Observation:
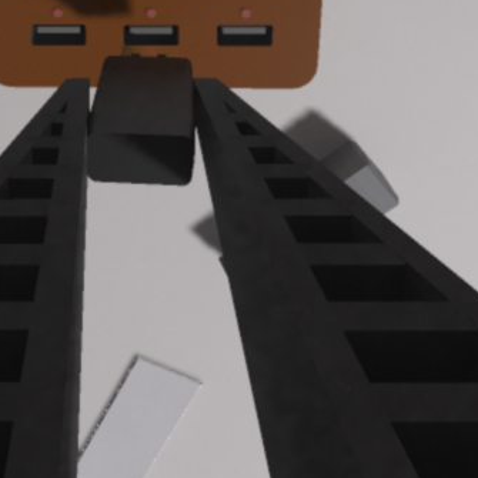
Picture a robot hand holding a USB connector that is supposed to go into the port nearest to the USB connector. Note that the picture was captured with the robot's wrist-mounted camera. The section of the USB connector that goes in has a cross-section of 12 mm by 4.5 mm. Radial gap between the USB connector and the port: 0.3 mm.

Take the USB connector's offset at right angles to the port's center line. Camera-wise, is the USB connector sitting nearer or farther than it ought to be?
farther
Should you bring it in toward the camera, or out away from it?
In toward the camera
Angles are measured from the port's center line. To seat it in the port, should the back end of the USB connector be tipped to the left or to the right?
right
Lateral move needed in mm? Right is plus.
1 mm
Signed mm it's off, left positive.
1 mm
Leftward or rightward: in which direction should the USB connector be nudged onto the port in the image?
Rightward
